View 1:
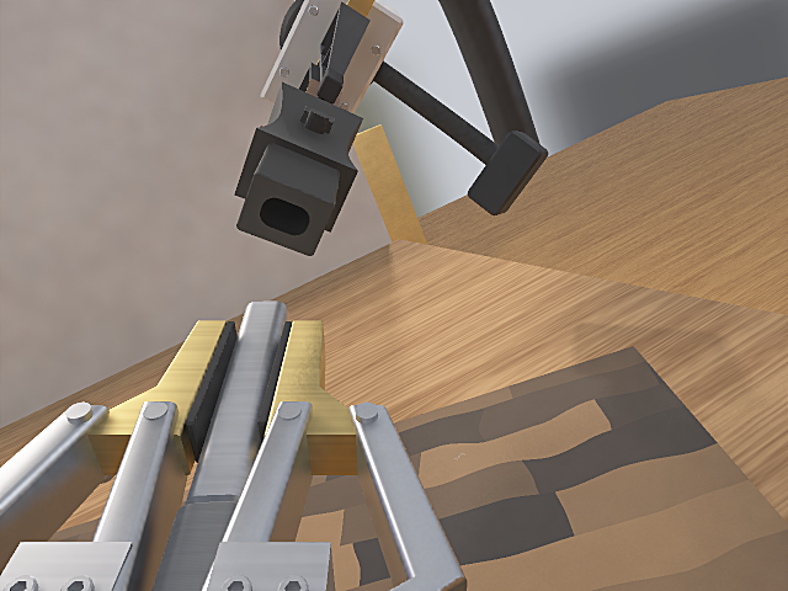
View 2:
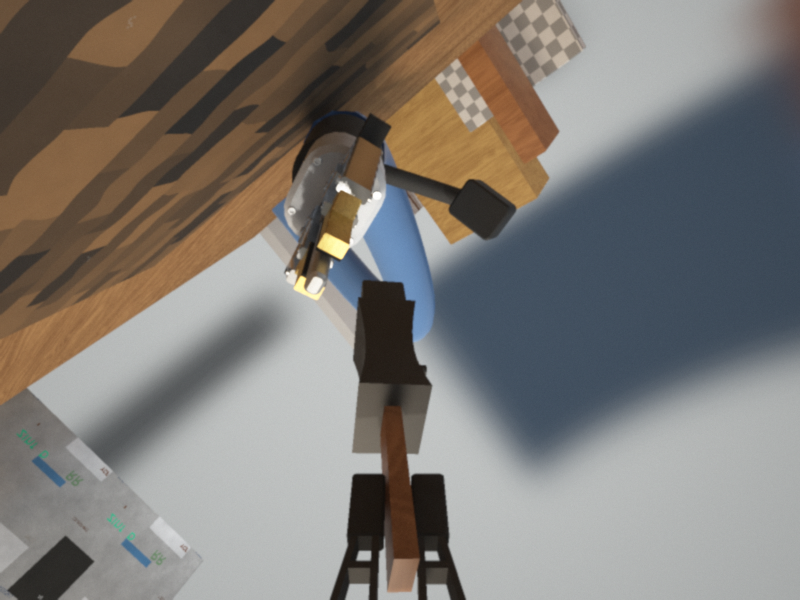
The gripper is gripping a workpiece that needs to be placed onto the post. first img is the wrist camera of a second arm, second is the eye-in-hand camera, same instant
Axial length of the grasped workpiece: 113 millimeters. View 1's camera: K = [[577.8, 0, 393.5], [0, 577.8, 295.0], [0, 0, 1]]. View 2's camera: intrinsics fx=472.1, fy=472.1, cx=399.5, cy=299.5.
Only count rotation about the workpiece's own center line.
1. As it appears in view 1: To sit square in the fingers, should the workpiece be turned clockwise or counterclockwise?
Clockwise

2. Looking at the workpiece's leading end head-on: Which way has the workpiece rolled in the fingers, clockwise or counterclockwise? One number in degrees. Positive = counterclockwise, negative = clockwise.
+6

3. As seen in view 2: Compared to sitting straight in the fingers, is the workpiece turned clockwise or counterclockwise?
Clockwise

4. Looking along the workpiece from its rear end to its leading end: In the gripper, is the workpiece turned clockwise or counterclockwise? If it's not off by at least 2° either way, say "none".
Clockwise
